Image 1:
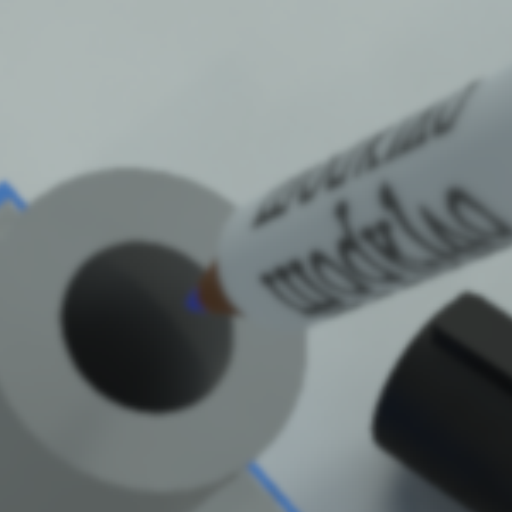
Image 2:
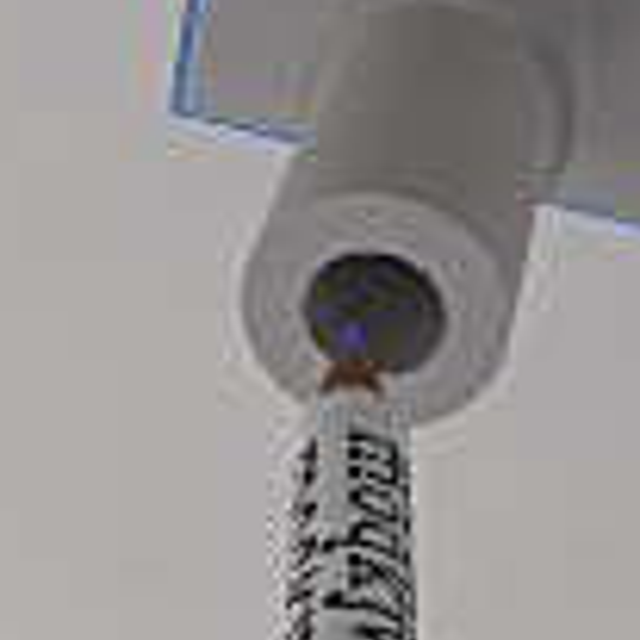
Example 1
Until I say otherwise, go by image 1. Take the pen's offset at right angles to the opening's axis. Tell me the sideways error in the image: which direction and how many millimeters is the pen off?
Right, 1.5 mm
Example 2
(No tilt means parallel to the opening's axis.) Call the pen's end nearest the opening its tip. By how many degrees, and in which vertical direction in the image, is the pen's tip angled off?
11° up
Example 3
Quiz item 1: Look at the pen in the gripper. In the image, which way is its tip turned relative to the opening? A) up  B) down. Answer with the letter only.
A
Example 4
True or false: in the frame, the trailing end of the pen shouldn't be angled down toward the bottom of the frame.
True
